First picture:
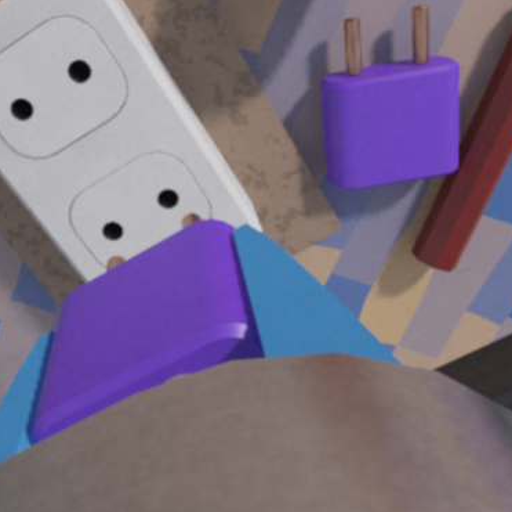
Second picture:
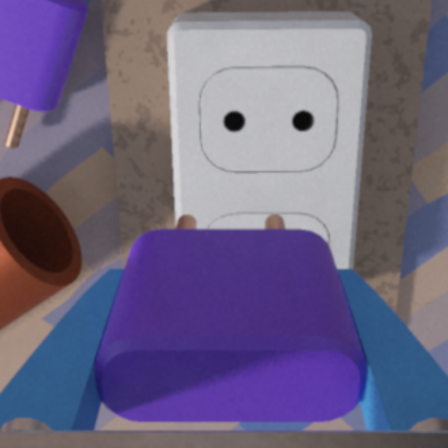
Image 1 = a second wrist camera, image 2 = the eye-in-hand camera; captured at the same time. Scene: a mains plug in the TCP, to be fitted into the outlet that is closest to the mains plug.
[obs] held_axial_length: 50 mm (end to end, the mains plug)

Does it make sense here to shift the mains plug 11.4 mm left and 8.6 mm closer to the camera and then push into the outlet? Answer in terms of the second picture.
Not yet. That move goes the wrong way. Shift the mains plug 11.4 mm right and 8.6 mm closer to the camera. Then push it straight in.
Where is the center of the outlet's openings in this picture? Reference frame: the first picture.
(140, 215)
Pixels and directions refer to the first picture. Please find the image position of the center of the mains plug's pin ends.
(153, 242)
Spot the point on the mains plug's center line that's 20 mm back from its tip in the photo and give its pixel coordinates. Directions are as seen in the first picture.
(154, 294)
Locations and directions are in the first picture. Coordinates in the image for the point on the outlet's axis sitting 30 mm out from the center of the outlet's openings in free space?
(138, 269)
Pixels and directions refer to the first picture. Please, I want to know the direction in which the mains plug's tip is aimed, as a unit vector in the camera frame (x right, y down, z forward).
[0.00, -0.37, 0.93]
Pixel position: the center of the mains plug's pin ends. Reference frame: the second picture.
(230, 222)
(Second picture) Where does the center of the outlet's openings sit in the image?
(268, 121)
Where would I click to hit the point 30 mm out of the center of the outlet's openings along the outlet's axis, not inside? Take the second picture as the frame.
(276, 161)
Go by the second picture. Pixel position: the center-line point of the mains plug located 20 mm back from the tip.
(230, 271)
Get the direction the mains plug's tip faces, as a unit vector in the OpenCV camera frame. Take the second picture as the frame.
[0.00, -0.37, 0.93]
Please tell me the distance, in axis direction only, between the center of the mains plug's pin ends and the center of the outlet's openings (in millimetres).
41.6
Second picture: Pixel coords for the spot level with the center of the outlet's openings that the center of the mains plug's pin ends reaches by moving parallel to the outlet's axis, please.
(230, 153)
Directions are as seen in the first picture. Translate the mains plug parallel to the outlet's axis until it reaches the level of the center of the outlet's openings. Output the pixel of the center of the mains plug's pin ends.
(153, 170)
